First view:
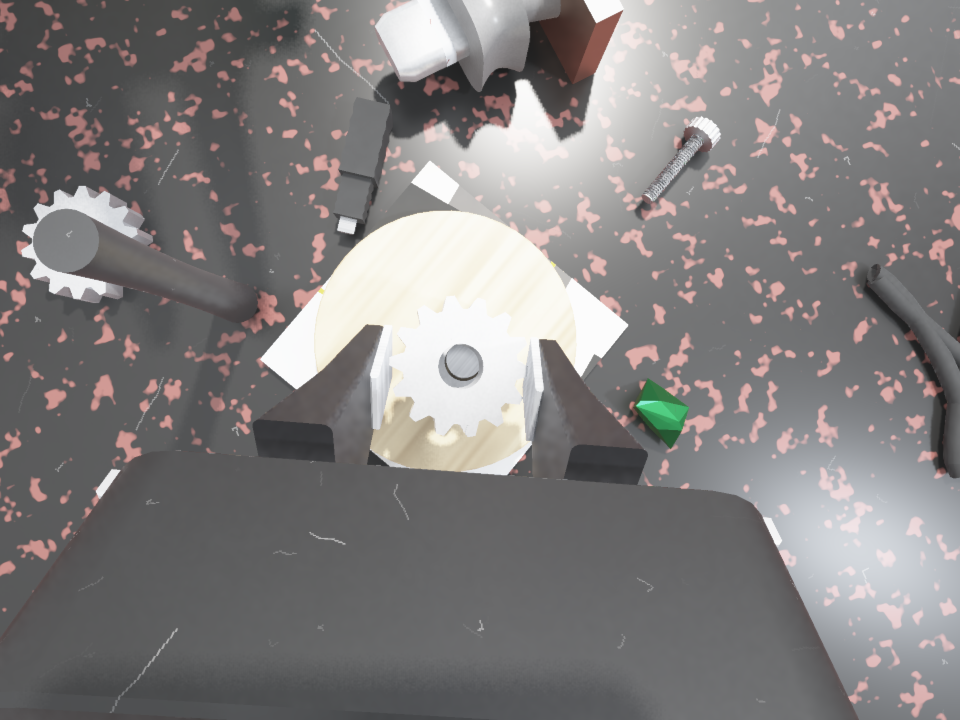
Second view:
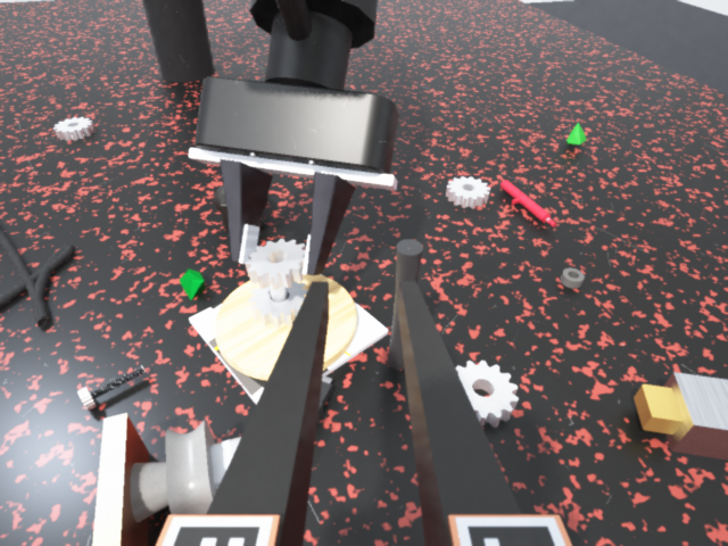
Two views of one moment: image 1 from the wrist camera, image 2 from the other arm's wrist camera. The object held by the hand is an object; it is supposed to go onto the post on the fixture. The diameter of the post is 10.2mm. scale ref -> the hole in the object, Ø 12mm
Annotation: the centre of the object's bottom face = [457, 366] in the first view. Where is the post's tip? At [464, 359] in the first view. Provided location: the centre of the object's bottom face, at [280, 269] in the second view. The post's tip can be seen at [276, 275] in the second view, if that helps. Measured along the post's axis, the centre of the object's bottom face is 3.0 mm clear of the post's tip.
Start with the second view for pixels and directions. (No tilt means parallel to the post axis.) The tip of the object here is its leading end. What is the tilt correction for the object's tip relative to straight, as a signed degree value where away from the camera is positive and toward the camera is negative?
+4°
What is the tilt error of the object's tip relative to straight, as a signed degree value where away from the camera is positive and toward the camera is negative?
-4°
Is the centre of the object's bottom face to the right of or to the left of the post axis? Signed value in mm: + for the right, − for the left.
+2.5
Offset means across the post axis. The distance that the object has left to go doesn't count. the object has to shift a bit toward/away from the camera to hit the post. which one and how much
toward, 1.1 mm
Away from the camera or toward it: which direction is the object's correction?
Toward the camera.
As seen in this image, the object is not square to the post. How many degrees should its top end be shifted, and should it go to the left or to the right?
4 degrees, to the right
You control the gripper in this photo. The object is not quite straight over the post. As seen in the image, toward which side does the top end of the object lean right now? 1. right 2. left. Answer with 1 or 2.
2
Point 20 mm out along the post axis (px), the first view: [465, 356]
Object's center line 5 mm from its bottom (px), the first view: [459, 366]
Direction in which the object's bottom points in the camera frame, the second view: [0.07, 0.78, 0.62]
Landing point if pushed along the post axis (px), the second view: [280, 273]
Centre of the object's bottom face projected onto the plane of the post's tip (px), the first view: [457, 366]
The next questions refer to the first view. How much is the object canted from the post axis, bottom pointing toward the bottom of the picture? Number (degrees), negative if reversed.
-2
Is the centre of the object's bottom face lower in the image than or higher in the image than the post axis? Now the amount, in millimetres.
Lower, 1.9 mm
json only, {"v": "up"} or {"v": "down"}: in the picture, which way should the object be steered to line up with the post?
{"v": "up"}
